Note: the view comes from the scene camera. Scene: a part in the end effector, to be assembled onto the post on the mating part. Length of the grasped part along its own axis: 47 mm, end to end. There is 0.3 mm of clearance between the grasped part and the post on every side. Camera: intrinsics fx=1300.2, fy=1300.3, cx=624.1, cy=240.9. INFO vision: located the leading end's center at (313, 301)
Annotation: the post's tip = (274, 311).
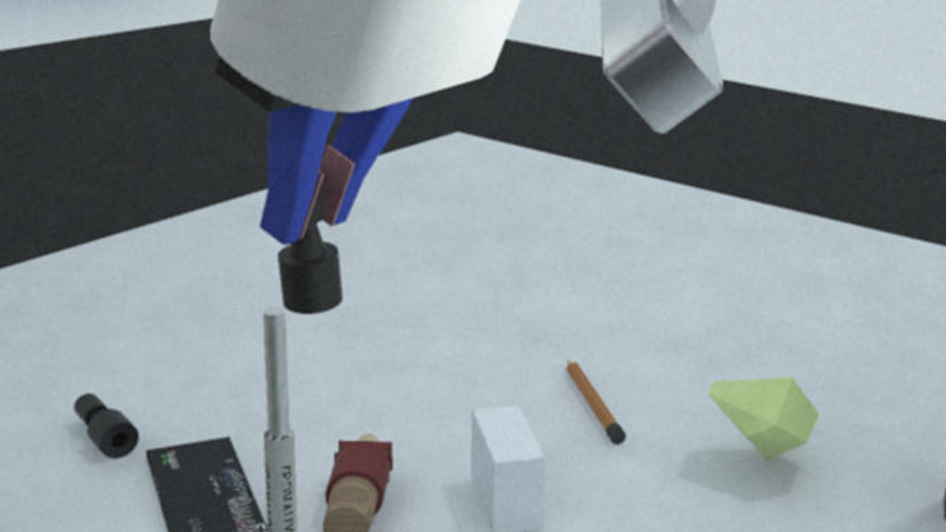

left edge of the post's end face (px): (262, 311)
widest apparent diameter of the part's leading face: 60 px
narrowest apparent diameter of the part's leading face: 26 px
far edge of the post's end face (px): (274, 306)
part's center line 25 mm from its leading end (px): (305, 232)
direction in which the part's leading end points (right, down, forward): [-0.01, 0.91, 0.42]
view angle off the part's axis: 64°
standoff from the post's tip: 8 mm
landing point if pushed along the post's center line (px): (313, 322)
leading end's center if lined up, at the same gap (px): (273, 290)
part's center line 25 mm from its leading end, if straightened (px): (311, 230)

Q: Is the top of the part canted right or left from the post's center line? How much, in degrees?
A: left, 4°

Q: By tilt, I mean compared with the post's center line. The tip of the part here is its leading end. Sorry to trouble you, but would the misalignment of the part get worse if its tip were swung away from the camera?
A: Yes

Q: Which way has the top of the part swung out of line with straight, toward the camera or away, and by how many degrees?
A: Toward the camera, 4°

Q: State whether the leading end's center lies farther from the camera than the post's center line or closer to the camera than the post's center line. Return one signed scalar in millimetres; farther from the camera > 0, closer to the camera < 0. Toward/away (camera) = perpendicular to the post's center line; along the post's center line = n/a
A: -11

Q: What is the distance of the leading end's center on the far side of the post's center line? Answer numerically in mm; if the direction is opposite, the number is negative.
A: -11
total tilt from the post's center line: 6°
